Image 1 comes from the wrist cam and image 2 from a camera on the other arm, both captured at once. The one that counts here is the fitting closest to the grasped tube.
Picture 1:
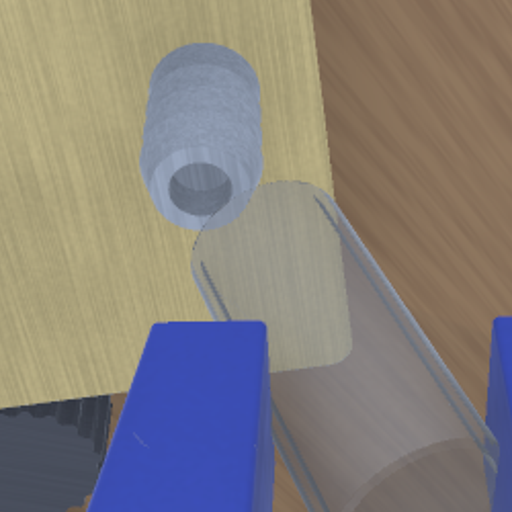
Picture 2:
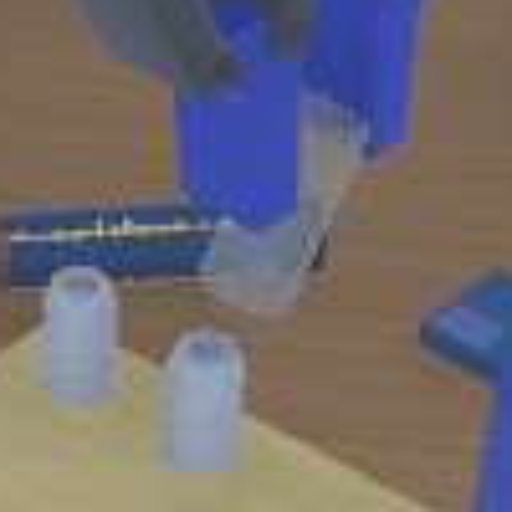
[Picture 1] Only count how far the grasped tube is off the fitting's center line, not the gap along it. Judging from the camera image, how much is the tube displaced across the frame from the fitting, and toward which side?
6.7 mm toward the right

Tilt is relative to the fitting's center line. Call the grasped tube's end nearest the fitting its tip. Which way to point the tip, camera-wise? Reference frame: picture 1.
Away from the camera.

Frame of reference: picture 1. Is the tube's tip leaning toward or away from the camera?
It's leaning toward the camera.

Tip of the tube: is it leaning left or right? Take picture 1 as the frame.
Left.

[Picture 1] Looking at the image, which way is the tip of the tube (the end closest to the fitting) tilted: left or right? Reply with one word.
left

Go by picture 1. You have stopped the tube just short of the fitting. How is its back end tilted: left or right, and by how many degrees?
Right, 20°

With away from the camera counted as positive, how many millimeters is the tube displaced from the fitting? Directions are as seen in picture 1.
0.6 mm

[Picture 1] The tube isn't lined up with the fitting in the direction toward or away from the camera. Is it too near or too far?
Too far

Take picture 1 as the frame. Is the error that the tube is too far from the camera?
Yes
